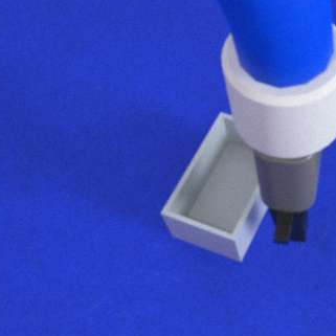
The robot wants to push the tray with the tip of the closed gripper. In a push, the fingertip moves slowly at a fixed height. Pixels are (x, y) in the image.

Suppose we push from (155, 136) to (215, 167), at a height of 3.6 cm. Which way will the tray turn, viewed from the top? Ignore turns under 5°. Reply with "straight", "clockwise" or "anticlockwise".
straight
